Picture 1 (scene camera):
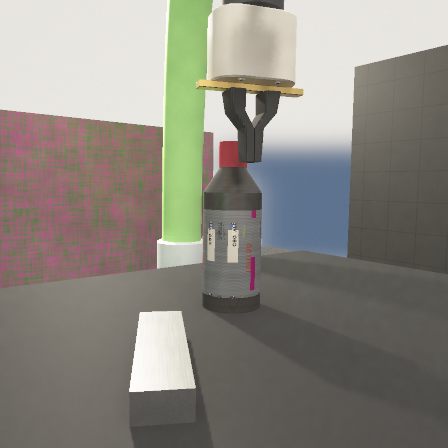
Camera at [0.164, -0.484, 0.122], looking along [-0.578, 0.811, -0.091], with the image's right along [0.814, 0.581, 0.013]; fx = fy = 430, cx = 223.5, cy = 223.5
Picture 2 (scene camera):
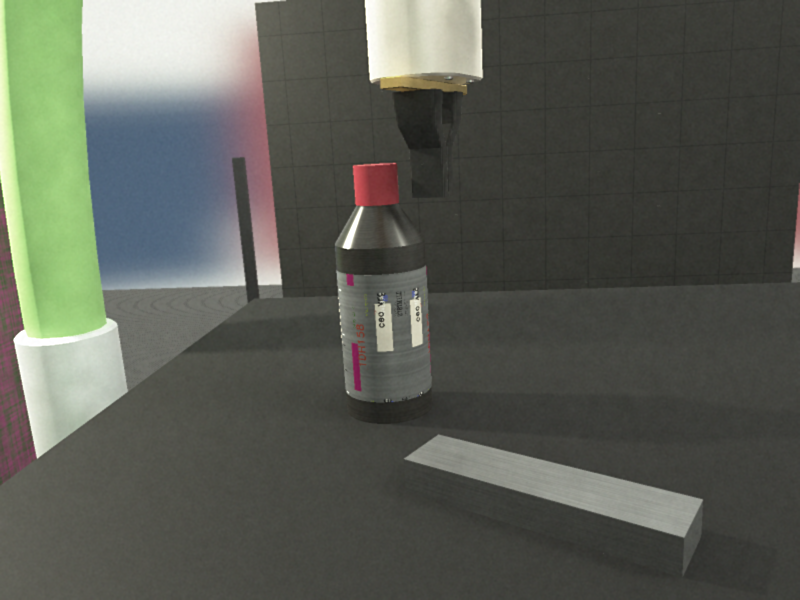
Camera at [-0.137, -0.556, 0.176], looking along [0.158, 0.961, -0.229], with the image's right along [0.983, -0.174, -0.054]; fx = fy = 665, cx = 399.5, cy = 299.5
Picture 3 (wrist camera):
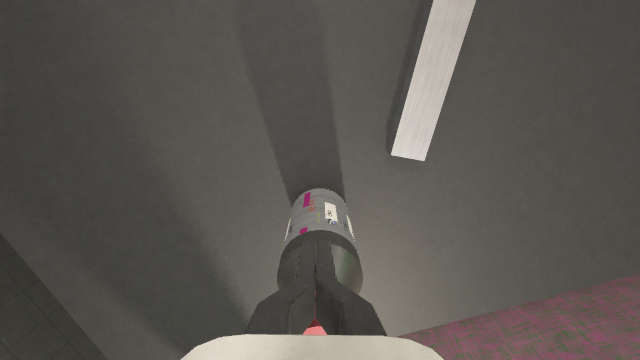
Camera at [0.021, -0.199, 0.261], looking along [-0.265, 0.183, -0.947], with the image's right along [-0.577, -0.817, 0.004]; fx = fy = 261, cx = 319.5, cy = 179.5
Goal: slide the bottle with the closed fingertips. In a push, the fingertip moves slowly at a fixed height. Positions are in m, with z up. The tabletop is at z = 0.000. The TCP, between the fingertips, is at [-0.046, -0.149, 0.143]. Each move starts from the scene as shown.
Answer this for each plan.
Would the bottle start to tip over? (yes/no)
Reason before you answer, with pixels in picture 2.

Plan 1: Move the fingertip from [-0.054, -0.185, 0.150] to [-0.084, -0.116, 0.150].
Center of mass: [384, 311]
Path: [433, 188] to [365, 186]
The push is 0.150 m up, and the edge of the base is 0.029 m past the center of mass.
Tipping takes table friction over about 0.2, and most tables have more.
Answer: yes

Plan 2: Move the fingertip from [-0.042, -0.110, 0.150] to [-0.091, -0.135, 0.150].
Center of mass: [384, 311]
Path: [425, 182] to [358, 188]
The push is 0.150 m up, and the edge of the base is 0.029 m past the center of mass.
Tipping takes table friction over about 0.2, and most tables have more.
Answer: yes
